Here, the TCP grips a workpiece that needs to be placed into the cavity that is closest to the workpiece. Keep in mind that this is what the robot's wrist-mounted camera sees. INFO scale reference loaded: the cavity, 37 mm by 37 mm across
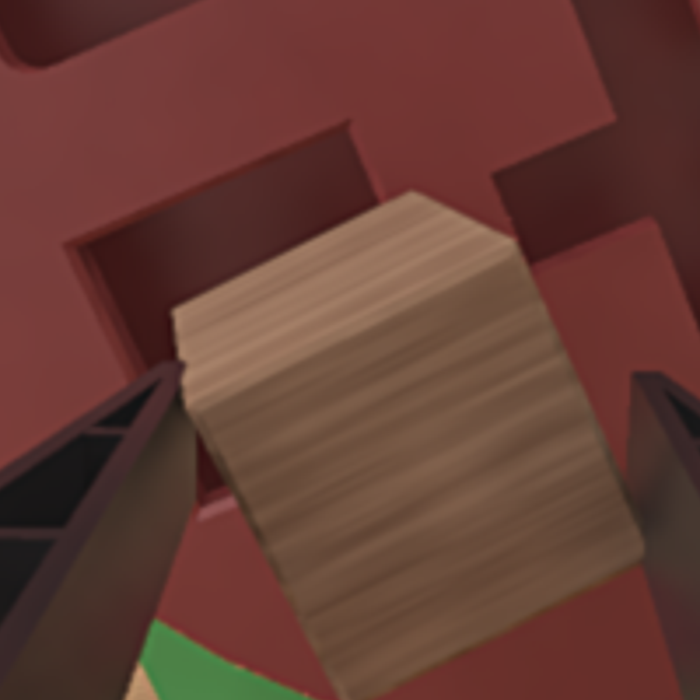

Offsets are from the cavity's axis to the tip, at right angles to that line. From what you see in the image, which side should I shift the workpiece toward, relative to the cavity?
The left
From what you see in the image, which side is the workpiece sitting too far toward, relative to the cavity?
The right
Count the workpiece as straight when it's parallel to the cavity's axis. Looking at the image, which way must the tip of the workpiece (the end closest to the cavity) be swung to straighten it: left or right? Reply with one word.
right
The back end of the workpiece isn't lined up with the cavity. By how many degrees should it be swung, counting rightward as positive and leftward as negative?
-8°
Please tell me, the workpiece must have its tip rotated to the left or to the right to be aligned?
To the right.
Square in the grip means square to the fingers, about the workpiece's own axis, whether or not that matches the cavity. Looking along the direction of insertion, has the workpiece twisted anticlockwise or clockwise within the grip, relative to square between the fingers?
anticlockwise
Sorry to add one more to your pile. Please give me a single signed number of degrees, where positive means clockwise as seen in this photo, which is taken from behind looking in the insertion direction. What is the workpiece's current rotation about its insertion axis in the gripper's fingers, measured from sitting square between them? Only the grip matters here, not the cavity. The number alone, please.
-27
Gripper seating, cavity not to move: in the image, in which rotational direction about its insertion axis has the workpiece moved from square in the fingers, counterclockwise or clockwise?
Counterclockwise
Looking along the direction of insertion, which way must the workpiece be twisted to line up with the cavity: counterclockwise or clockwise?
clockwise
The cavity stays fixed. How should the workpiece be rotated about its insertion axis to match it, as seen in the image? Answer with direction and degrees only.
clockwise 2 degrees
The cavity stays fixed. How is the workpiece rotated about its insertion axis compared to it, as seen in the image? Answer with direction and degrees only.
counterclockwise 2 degrees
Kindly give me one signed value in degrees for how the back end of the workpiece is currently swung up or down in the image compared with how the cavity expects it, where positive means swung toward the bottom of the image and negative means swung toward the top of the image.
-4°
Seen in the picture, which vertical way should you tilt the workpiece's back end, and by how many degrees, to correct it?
Down, 4°
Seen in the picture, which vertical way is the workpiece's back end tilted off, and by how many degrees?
Up, 4°
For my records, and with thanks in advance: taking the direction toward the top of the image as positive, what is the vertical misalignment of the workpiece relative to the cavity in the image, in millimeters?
-1.1 mm
